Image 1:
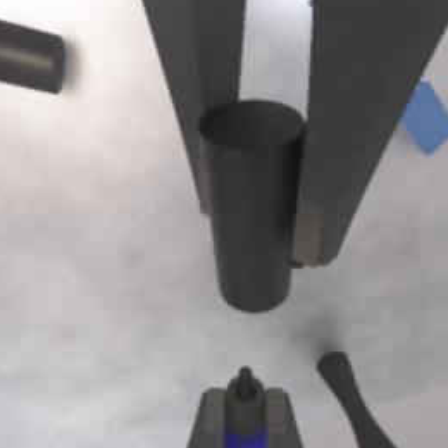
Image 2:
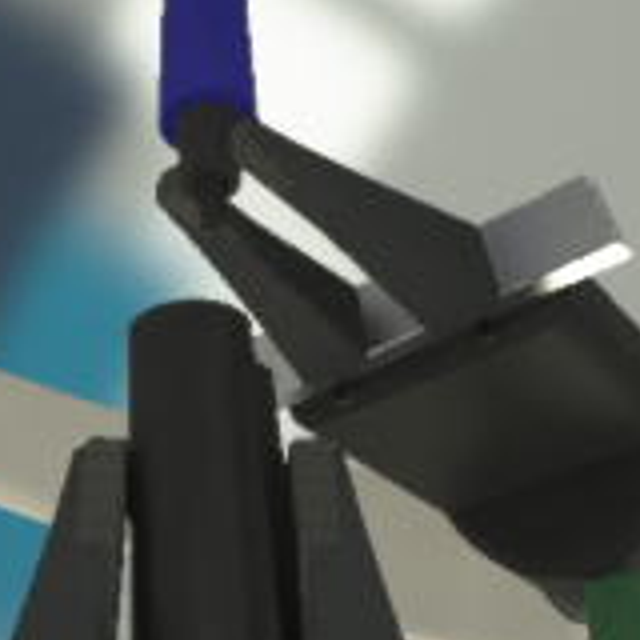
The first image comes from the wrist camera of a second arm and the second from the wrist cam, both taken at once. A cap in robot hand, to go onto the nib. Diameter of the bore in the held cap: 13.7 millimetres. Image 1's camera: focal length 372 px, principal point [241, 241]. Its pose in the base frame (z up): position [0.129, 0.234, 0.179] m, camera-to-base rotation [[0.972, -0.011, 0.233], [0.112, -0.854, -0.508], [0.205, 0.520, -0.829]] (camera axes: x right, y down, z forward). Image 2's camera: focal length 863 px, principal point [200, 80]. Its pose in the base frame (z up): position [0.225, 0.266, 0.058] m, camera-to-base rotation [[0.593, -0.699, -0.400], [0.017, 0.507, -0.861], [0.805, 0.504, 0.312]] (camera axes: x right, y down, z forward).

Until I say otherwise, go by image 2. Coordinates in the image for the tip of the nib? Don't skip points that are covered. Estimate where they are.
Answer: [211, 225]
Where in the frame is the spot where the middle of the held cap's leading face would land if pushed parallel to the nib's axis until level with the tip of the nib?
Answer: [188, 196]
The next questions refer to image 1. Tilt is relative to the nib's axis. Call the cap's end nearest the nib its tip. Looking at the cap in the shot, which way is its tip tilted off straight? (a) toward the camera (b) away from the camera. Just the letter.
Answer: b
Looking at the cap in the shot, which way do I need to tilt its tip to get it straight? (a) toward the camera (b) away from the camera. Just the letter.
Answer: a
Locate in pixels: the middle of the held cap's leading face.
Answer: [254, 283]
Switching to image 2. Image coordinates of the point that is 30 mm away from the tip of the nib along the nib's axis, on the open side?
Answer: [217, 394]
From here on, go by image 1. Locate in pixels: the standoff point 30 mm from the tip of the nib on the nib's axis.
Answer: [245, 291]
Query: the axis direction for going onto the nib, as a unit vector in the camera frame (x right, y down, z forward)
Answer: [0.00, 0.79, 0.62]
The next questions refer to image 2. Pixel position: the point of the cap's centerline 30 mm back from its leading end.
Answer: [204, 571]
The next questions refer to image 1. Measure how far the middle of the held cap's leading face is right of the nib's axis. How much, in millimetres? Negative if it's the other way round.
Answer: +1.9
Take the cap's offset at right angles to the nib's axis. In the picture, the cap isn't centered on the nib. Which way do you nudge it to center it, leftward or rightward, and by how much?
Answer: Leftward, 1.9 mm
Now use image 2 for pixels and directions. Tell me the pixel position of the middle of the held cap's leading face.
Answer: [189, 328]
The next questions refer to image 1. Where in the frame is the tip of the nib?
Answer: [245, 372]
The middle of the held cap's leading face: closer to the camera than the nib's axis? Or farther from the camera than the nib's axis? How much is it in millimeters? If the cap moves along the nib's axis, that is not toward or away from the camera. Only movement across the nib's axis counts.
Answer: Farther, 8.0 mm
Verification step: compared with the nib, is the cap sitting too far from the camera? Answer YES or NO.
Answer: YES
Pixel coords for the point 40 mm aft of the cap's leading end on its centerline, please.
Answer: [251, 128]
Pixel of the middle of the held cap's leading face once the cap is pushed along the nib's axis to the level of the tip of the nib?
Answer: [252, 346]
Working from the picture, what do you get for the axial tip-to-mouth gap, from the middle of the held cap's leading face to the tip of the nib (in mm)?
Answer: 24.4 mm
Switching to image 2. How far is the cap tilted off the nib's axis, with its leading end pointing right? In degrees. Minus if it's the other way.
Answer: -3
